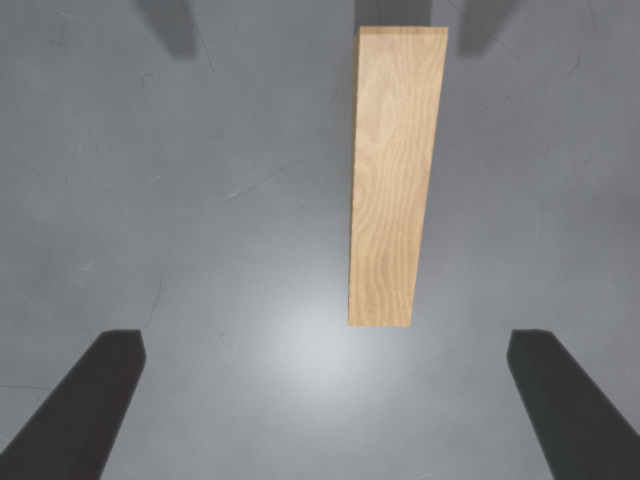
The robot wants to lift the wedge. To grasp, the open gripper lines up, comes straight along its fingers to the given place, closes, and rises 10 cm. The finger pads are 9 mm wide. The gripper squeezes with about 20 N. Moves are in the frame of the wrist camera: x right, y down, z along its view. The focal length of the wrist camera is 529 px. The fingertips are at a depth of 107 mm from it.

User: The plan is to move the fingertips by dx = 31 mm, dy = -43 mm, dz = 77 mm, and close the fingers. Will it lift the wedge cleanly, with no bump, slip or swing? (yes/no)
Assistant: yes

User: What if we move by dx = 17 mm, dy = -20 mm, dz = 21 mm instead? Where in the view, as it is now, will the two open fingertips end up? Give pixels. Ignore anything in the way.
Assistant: (241, 243) and (547, 242)

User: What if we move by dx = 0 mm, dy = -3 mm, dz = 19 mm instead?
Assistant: (170, 316) and (480, 316)
